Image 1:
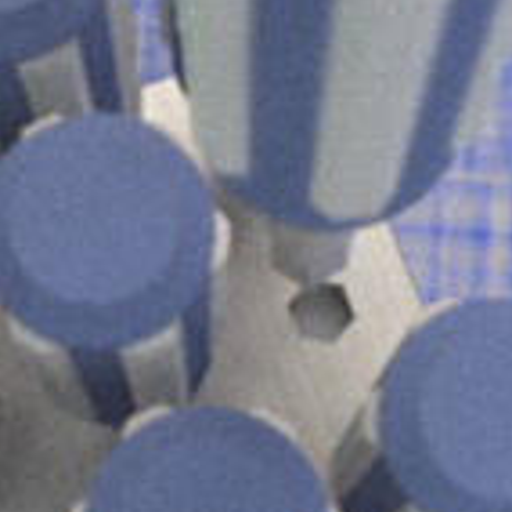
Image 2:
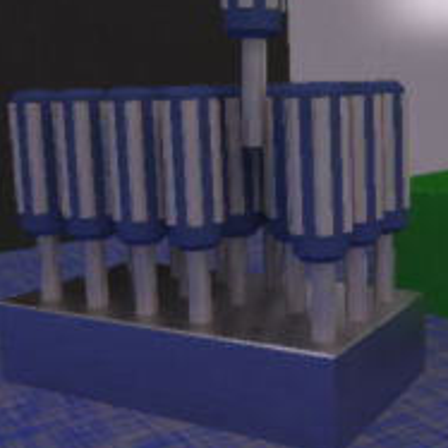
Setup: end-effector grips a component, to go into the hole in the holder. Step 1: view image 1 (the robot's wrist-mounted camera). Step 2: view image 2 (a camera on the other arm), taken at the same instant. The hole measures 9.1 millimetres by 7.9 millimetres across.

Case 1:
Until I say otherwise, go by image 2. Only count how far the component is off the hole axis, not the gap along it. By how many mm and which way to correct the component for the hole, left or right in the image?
0.7 mm left

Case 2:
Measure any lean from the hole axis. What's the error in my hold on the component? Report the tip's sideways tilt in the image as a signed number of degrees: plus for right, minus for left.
-2°

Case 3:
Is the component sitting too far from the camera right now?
Yes

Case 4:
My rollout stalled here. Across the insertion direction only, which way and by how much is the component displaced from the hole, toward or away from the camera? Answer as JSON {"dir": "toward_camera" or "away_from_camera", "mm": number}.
{"dir": "away_from_camera", "mm": 8.1}

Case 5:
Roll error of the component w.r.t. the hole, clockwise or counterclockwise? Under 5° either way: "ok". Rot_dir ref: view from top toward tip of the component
clockwise
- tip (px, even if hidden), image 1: [307, 247]
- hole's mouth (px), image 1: [321, 311]
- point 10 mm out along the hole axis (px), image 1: [326, 296]
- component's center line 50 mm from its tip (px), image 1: [334, 51]
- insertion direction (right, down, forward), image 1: [-0.02, 0.25, 0.97]
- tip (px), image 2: [254, 146]
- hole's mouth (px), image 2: [259, 329]
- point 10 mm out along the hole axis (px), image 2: [258, 302]
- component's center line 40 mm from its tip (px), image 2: [253, 32]
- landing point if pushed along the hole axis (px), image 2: [261, 322]
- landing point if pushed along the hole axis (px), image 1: [281, 358]

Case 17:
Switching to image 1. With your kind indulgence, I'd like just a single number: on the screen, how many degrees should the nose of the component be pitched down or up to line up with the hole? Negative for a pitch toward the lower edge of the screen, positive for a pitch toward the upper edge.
+2°

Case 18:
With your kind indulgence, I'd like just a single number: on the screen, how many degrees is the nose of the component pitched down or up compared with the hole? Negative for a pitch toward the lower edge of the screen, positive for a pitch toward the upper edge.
-2°
